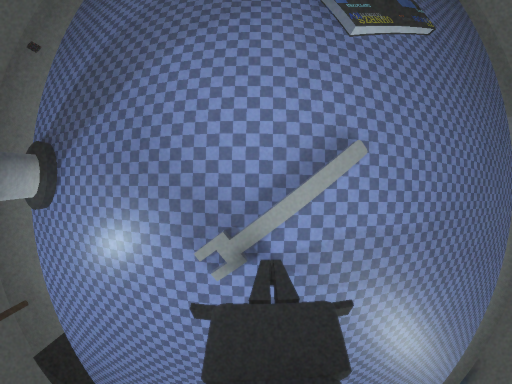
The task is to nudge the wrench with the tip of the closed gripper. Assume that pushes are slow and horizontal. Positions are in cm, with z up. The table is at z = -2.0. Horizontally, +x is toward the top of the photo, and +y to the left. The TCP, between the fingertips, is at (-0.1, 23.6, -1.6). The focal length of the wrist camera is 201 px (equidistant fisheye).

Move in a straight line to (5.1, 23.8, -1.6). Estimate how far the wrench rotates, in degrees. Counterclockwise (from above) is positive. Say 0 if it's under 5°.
-18
